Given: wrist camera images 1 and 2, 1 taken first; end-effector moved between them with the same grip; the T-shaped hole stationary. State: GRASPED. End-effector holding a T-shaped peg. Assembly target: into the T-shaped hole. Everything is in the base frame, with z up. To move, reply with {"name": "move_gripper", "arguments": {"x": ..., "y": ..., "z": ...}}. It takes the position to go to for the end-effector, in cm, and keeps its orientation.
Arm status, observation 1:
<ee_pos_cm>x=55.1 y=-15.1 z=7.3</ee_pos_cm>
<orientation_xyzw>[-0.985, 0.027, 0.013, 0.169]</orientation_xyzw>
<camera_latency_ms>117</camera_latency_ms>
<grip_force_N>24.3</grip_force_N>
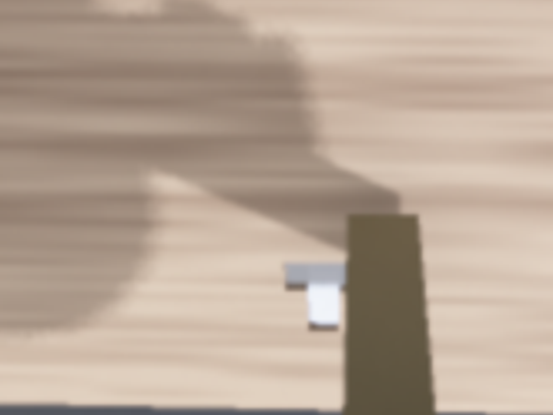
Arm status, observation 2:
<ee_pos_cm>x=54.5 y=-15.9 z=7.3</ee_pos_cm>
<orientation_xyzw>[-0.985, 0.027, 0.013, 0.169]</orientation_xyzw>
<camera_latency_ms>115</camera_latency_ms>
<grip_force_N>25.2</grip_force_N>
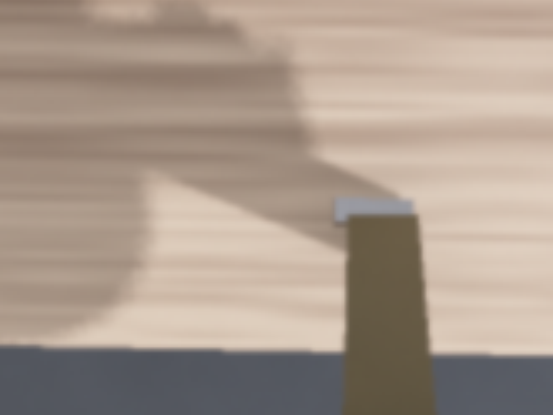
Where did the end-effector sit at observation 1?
x=55.1 y=-15.1 z=7.3
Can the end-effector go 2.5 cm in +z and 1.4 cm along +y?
{"name": "move_gripper", "arguments": {"x": 54.5, "y": -14.5, "z": 9.8}}
